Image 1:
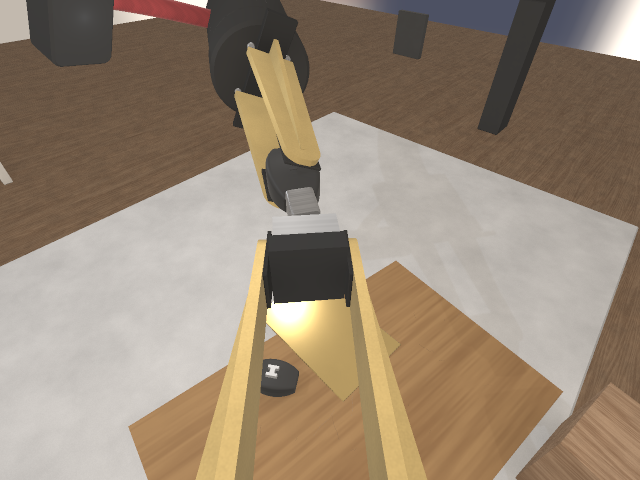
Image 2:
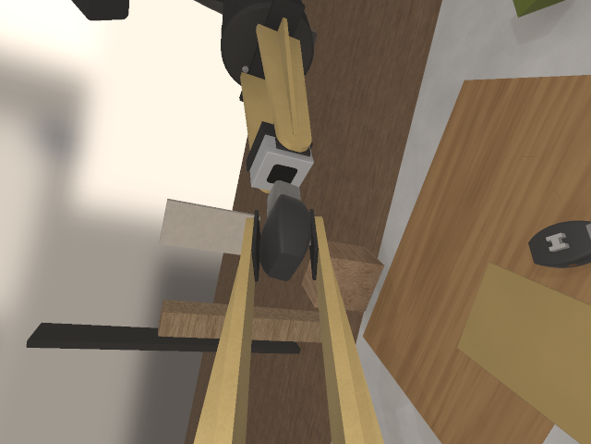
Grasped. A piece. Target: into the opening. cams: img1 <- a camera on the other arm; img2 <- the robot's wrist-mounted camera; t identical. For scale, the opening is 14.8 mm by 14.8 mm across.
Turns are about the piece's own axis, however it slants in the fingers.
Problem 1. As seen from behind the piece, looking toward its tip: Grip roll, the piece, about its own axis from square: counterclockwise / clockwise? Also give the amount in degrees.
24° clockwise
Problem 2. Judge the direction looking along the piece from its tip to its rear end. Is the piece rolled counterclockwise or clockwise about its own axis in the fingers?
Counterclockwise
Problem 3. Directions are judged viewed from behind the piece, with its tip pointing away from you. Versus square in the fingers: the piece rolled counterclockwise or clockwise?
Clockwise
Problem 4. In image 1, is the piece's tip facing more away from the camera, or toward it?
Toward
